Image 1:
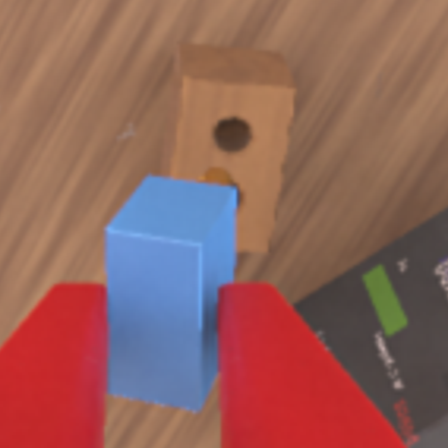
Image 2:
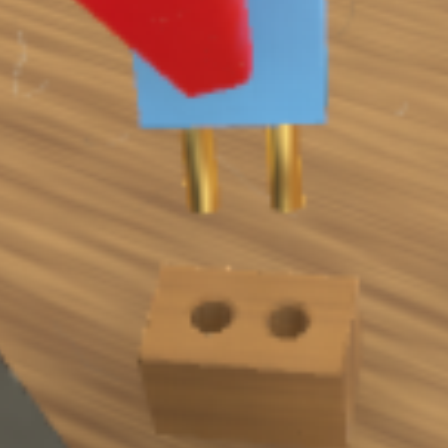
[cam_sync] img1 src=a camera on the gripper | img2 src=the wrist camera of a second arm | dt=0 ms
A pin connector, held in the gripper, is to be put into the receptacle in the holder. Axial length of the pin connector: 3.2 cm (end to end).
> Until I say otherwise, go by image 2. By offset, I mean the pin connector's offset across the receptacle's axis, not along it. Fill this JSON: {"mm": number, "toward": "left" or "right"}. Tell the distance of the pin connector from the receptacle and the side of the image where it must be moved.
{"mm": 1.8, "toward": "left"}
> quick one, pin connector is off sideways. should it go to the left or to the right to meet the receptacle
to the left
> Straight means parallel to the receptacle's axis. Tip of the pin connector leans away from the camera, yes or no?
No
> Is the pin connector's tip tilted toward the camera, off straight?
Yes.
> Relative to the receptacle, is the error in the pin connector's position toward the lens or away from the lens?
Away from the lens
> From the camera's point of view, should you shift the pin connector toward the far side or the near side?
The near side
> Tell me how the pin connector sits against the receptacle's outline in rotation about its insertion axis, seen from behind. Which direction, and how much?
Counterclockwise, 7 degrees
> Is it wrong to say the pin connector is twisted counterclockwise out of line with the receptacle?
No
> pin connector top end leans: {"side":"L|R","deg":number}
{"side":"R","deg":3}
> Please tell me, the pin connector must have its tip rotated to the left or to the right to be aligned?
To the right.
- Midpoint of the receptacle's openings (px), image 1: [228, 168]
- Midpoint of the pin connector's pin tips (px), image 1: [217, 215]
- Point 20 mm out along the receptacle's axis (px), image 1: [240, 221]
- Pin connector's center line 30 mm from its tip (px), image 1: [158, 314]
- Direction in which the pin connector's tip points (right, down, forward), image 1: [0.30, -0.29, 0.91]
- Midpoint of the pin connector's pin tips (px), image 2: [245, 206]
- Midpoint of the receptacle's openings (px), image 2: [249, 316]
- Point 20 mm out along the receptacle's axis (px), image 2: [235, 225]
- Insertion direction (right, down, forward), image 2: [0.05, 0.56, 0.82]
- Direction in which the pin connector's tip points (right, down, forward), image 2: [0.04, 0.82, 0.58]
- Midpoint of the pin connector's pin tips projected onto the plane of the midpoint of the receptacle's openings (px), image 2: [258, 298]
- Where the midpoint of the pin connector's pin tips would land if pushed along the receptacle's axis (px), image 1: [207, 162]
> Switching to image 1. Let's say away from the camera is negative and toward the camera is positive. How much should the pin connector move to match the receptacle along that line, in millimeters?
-2.0 mm
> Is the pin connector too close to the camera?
Yes.
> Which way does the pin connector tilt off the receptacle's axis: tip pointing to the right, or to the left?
Right
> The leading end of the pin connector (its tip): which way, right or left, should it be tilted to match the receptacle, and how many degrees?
Left, 20°
